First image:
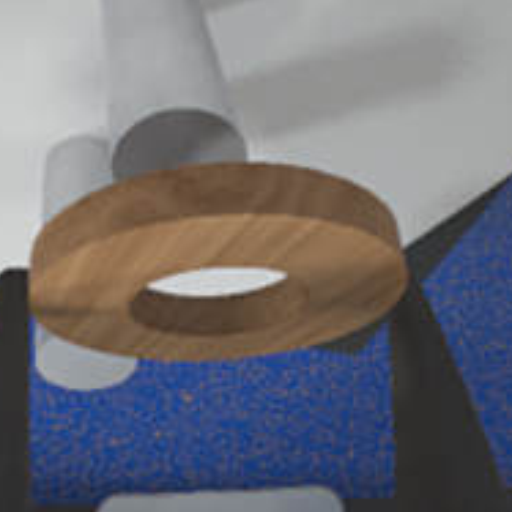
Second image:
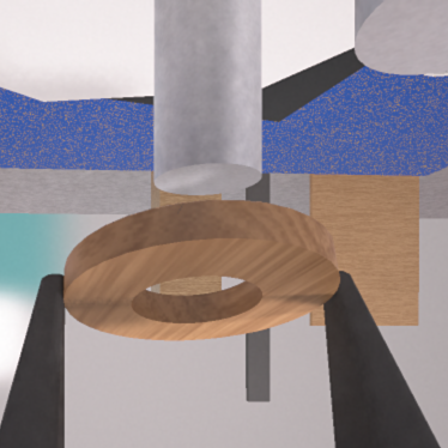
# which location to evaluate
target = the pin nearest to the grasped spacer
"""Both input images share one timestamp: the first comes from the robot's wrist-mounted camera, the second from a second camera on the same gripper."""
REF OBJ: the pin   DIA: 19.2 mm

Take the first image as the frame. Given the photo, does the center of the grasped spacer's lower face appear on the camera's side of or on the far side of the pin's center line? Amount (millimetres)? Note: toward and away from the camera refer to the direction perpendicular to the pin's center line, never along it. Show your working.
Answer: The first image: leading end at [215, 261], pin at [180, 164]
The second image: leading end at [193, 271], pin at [206, 180]
Let g be the gap along the axis, d the offset away from the first image's camera, and s the offset to the right in the first image
s ≈ 2.3 mm
In the first image it looks 12.5 mm out along the axis: 0.63 g + 0.78 d - 0.01 s = 12.5
In the second image it looks 15.4 mm out along the axis: 0.96 g - 0.28 d + 0.01 s = 15.4
Solving: g = 16.8 mm, d = 2.5 mm
Answer: far side, 2.5 mm
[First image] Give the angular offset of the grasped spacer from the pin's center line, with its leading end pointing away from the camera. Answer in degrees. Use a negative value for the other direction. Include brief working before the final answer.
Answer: Leading end at [215, 261]
10 mm back along its center line: [222, 337]
If it were straight, that would be at [227, 324]
The difference has a component of 15.8 px away from the camera
At about 5.13 px/mm, that's 15.8 / 5.13 = 3.1 mm
Its tail end leans asin(3.1 / 10) = 18° that way, so its leading end points towards the camera
Answer: -18
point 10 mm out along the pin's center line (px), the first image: [188, 213]
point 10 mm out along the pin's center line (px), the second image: [206, 235]
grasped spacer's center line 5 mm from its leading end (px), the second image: [195, 297]
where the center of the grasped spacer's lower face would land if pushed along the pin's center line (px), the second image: [193, 177]
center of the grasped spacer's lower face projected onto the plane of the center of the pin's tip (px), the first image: [199, 175]
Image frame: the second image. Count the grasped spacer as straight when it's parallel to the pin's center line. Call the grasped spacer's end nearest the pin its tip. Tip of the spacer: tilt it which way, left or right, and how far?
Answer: 4° to the right
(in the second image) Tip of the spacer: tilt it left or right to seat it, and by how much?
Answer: Right by 4°
